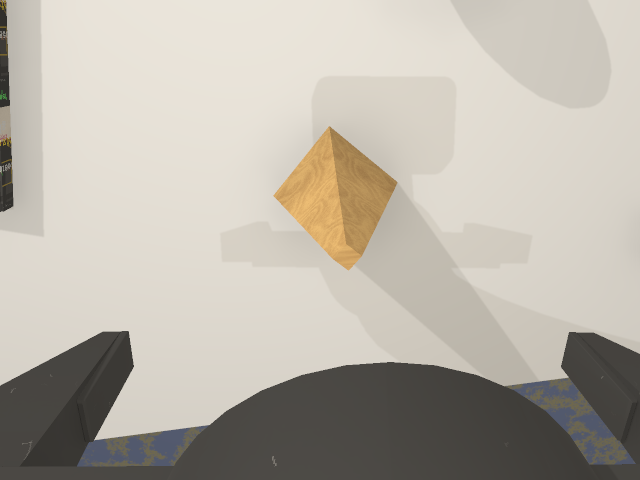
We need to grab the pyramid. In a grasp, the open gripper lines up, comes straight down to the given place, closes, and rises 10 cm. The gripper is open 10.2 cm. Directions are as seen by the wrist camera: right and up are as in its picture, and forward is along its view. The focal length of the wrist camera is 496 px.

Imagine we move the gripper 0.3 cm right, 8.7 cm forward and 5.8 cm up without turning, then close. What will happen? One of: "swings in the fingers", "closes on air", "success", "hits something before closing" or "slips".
closes on air
